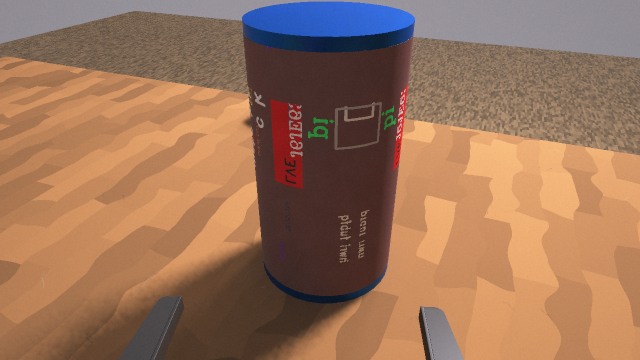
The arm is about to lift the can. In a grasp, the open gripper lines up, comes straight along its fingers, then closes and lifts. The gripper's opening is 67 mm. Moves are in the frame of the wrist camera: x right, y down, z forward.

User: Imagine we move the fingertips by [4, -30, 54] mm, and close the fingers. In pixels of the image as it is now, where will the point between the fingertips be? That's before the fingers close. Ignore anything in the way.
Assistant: [316, 193]

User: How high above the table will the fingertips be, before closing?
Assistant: 59 mm

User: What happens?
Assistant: A finger catches its edge, and pushes it aside.
